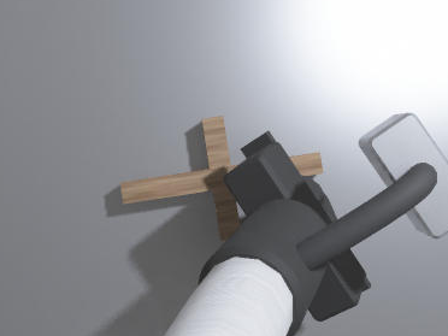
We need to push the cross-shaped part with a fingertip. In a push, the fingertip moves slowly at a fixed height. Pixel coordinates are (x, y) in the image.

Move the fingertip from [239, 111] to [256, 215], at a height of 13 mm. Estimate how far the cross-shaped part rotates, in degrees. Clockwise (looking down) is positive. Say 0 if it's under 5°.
34
